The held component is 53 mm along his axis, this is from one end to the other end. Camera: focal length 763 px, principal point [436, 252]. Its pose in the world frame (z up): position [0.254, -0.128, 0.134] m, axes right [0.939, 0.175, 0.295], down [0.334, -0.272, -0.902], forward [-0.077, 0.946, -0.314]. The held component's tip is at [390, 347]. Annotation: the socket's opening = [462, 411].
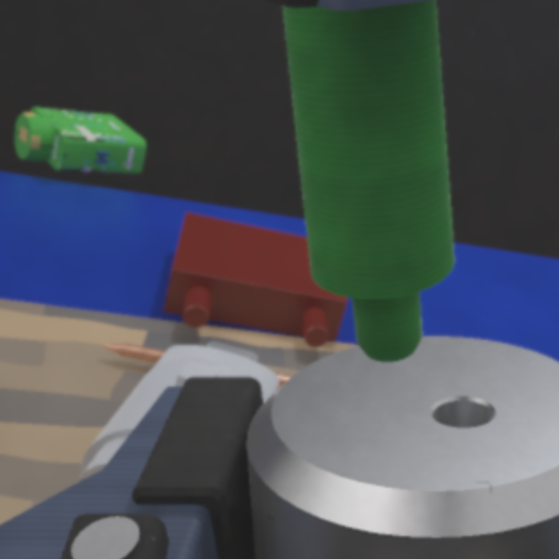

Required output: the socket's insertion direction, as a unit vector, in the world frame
[0.30, 0.00, -0.95]

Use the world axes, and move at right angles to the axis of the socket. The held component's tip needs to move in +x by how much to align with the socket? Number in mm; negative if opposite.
4.3

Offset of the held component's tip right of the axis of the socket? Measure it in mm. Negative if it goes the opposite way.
-6.0

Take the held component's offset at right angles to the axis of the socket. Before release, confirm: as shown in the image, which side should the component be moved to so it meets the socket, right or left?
Right

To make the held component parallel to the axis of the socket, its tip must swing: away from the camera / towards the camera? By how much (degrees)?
Towards, 9.9°

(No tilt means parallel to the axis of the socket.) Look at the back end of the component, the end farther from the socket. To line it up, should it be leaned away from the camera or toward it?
Away

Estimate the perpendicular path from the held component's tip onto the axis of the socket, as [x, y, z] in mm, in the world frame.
[4.3, 8.2, 1.4]

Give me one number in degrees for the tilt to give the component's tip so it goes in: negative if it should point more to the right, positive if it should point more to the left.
+2.9°

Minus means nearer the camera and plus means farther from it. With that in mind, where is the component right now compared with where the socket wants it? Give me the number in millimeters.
-7.2 mm

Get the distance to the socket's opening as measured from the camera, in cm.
7.0 cm

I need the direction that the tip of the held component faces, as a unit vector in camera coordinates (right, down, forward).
[0.05, 0.90, 0.44]

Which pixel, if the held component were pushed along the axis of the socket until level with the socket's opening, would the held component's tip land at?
[392, 454]

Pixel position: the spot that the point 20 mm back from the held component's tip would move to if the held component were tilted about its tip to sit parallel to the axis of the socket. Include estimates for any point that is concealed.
[385, 80]
